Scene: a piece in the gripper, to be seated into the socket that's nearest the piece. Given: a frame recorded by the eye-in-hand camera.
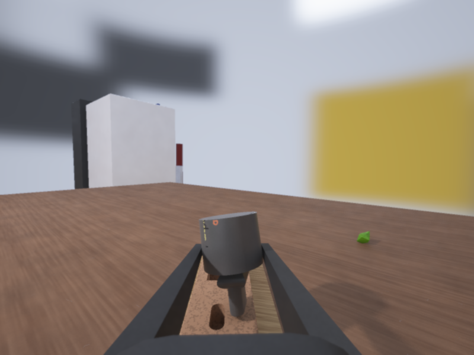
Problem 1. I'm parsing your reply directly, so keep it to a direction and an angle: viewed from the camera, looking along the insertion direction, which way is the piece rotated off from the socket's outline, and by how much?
clockwise 10°

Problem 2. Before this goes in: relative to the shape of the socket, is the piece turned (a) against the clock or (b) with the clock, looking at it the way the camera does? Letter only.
b

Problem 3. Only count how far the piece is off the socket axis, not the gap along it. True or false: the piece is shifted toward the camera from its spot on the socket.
False

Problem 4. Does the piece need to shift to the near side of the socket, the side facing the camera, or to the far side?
near

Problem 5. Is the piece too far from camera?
Yes

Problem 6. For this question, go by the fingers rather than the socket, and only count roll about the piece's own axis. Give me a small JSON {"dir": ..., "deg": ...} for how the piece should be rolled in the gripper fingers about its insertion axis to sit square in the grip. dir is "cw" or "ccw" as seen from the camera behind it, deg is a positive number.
{"dir": "ccw", "deg": 11}

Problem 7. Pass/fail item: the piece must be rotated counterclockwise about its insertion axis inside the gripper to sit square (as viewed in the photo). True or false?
True

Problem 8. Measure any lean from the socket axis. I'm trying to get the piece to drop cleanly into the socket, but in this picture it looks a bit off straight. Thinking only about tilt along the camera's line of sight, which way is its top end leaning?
Away from the camera

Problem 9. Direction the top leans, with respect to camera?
Away from the camera.

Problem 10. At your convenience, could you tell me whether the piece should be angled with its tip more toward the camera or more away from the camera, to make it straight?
Away

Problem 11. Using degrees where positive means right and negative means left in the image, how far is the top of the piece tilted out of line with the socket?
-7°

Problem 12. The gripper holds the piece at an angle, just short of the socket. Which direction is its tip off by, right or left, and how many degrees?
Right, 7 degrees

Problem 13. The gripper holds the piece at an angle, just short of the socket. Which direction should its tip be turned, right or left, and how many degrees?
Left, 7 degrees

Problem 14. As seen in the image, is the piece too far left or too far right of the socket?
Too far right

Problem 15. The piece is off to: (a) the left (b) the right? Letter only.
b
